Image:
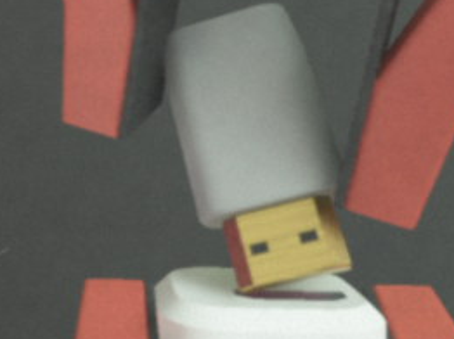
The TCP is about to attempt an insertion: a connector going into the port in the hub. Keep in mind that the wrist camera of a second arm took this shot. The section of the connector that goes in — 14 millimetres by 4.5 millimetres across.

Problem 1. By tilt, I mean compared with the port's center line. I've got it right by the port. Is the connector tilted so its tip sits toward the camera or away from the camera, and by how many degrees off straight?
Tip toward the camera, 22°

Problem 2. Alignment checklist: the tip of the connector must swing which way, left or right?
left

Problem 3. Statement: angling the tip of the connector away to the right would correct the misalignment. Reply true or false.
false

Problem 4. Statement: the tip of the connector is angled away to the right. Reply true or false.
true

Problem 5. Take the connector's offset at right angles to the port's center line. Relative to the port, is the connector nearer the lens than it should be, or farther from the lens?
Nearer

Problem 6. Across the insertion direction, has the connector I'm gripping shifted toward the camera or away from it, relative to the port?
It has shifted toward the camera.
